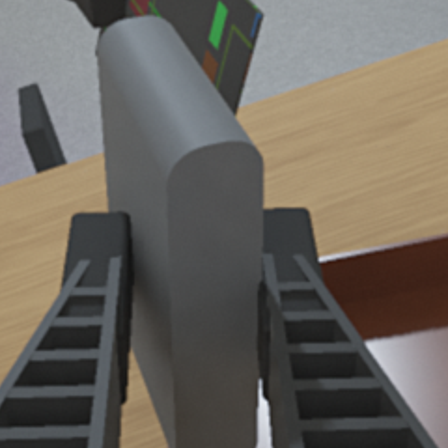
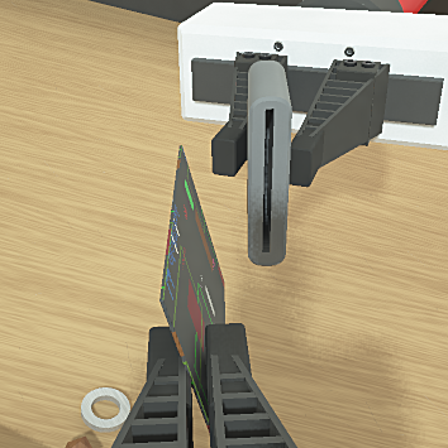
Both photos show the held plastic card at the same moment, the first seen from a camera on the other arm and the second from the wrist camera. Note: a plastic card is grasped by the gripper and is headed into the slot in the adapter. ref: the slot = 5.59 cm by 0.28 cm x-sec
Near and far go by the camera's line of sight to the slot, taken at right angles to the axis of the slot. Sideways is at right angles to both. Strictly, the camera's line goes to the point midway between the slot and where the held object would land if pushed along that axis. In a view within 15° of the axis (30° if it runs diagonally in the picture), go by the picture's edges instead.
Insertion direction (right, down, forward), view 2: [0.03, -0.53, 0.85]
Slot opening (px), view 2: (267, 185)
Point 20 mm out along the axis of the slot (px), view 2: (269, 213)
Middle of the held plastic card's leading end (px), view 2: (203, 217)
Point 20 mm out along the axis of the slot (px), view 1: (116, 114)
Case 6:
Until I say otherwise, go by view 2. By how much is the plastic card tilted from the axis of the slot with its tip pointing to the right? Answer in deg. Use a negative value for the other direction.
-2
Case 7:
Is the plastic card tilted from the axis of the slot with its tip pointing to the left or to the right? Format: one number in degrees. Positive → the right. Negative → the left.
-2
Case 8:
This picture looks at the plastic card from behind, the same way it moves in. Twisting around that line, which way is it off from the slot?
Counterclockwise.
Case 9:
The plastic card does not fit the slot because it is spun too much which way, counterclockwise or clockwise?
counterclockwise
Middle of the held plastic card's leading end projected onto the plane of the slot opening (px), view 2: (205, 198)
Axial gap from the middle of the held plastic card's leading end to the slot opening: 14 mm
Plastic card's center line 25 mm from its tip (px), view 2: (201, 255)
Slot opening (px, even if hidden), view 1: (143, 168)
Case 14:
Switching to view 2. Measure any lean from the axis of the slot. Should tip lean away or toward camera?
toward
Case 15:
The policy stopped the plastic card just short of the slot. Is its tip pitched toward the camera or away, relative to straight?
Its tip is pitched away from the camera.
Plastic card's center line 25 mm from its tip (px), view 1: (188, 74)
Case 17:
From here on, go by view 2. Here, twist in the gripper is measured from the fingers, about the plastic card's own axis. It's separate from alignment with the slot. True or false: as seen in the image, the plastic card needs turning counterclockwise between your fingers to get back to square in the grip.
False
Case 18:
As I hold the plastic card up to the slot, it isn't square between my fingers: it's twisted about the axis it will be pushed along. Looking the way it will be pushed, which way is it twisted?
Counterclockwise
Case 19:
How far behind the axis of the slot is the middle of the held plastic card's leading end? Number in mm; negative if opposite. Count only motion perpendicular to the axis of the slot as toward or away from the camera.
6
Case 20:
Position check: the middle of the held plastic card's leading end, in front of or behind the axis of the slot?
Behind
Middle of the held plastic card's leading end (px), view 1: (230, 132)
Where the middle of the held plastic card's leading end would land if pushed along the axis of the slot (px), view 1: (254, 168)
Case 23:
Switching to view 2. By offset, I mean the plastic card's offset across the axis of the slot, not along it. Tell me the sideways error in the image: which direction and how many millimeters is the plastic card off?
Left, 22 mm
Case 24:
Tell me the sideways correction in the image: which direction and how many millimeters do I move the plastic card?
Right, 22 mm
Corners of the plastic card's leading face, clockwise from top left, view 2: (180, 149), (183, 148), (223, 278), (221, 278)
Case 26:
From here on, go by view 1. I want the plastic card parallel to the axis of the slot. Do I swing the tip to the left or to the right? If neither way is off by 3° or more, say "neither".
neither
